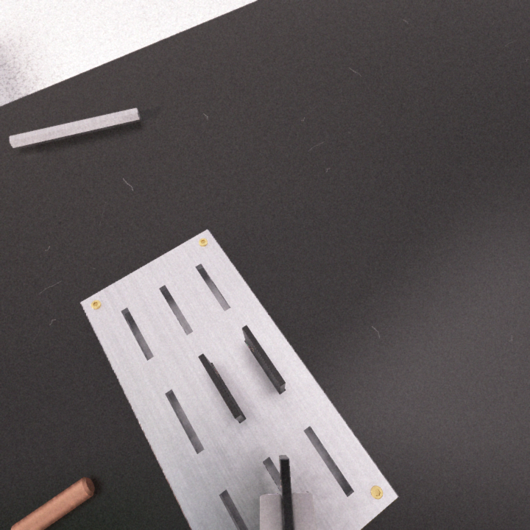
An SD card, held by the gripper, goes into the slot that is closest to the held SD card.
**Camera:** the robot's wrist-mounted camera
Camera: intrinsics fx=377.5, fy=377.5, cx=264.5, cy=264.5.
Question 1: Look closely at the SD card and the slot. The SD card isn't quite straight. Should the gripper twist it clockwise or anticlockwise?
anticlockwise

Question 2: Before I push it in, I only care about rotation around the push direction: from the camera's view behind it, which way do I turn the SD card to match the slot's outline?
Counterclockwise

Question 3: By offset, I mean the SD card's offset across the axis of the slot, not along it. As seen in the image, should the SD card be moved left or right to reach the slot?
Right

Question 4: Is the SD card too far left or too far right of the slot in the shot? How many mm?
Left, 1 mm
